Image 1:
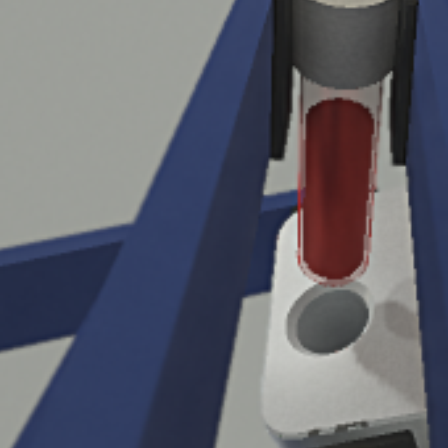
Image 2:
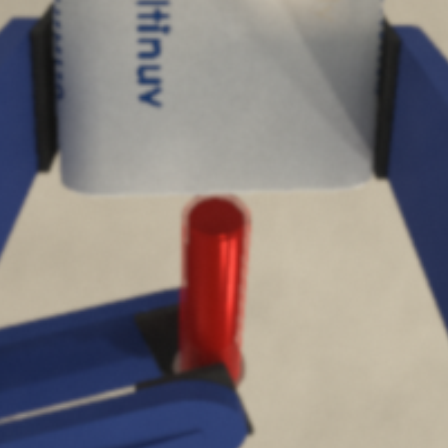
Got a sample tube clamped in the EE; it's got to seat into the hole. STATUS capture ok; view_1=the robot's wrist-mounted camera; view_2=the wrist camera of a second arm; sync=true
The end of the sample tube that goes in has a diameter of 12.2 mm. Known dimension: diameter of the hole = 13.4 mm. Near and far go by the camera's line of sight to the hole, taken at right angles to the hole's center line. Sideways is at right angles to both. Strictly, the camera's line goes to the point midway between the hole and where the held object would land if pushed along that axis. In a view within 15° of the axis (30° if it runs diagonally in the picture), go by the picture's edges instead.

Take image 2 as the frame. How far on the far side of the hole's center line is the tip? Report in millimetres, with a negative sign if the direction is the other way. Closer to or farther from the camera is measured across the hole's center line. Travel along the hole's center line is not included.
4

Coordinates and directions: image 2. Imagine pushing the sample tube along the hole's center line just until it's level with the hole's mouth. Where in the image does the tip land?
[217, 161]

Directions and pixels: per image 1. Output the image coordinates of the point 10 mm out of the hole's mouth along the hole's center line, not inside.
[309, 280]

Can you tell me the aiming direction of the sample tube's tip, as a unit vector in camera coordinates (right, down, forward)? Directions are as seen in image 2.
[0.04, -0.81, -0.59]

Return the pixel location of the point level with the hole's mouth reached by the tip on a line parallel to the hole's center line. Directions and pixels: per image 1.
[350, 295]

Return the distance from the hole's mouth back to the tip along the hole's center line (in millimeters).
9 mm

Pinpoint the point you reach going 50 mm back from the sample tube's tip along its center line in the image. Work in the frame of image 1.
[345, 19]

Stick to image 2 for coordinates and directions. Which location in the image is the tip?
[216, 212]

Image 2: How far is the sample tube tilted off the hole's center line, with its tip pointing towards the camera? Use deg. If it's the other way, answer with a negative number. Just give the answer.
21

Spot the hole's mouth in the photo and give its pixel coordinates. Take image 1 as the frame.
[329, 315]

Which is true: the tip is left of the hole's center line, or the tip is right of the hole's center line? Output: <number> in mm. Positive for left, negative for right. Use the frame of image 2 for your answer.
-3

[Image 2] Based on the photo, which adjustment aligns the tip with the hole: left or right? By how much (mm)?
left, 3 mm

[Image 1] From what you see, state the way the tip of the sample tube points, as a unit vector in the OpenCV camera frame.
[-0.05, 0.78, 0.62]

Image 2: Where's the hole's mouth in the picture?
[198, 169]

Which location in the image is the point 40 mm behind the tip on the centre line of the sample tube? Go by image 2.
[210, 356]

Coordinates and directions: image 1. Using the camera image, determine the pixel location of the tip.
[332, 261]
